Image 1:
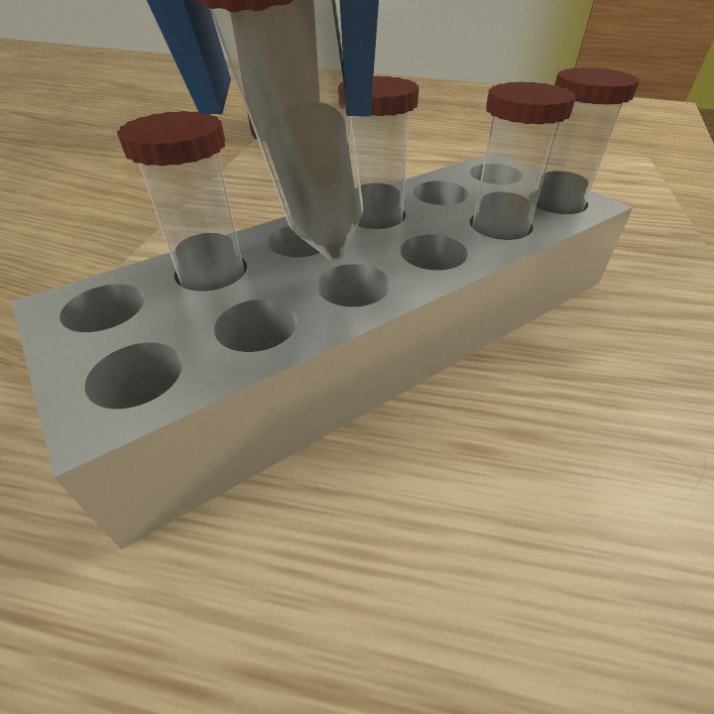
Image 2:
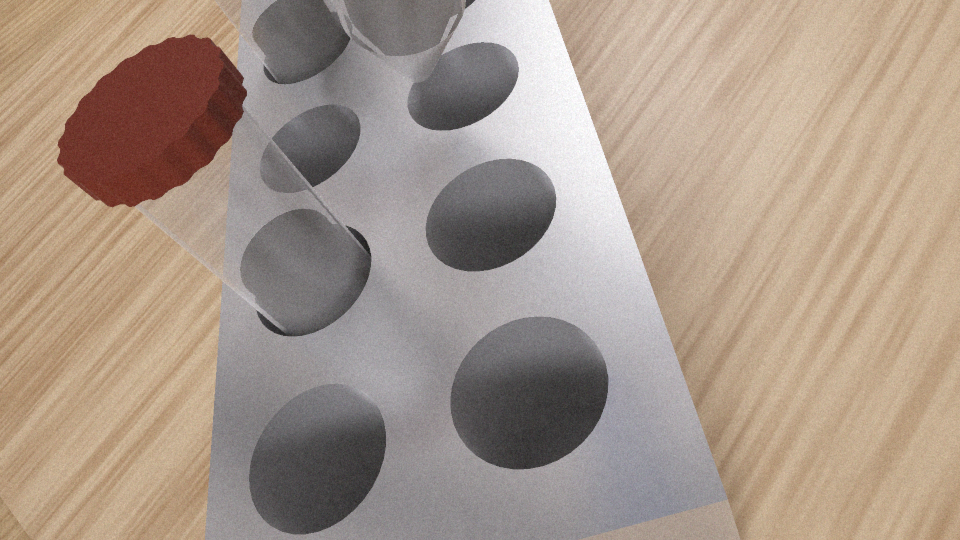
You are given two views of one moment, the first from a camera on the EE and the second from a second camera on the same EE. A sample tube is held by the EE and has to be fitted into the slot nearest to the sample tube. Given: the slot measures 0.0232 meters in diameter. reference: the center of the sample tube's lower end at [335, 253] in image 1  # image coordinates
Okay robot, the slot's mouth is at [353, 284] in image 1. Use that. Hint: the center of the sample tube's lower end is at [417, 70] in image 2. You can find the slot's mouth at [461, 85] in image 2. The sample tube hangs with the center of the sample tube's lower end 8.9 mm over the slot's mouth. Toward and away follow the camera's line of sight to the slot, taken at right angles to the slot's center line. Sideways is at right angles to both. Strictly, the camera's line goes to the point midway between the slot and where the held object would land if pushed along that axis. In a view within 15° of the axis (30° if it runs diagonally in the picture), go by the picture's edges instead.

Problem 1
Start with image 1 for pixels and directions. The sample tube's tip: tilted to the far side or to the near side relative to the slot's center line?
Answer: Far side
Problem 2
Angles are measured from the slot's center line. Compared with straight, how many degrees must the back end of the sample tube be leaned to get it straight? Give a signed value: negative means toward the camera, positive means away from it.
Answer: +21°
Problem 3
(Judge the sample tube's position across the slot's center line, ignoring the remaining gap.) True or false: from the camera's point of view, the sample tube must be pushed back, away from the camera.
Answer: False
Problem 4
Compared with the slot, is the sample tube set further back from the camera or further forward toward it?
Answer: Further back
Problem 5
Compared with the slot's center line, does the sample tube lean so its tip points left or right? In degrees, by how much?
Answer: Right, 7 degrees
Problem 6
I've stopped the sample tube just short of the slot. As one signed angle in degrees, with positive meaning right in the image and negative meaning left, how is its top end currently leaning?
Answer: -7°
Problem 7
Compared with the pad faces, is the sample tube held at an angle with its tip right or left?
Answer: Right
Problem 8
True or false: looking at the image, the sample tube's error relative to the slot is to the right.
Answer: False
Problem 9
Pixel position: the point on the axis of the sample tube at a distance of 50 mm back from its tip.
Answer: [297, 99]
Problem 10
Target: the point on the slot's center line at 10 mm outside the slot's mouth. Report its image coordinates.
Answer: [353, 256]
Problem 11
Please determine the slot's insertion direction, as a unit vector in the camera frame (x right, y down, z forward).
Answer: [0.00, 0.71, 0.71]
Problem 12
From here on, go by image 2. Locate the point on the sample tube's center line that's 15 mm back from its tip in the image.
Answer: [405, 16]
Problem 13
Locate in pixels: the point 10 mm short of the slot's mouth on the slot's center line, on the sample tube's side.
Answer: [441, 45]
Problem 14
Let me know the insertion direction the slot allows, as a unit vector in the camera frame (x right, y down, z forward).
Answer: [0.35, 0.52, 0.78]
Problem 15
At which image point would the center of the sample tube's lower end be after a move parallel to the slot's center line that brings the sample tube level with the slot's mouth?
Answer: [436, 104]
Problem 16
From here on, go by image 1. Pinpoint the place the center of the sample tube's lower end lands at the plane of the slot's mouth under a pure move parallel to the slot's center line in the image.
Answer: [336, 278]
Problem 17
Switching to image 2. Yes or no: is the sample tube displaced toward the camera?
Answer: Yes
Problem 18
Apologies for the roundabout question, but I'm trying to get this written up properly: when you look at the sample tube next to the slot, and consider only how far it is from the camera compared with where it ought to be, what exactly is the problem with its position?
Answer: It's too close to the camera
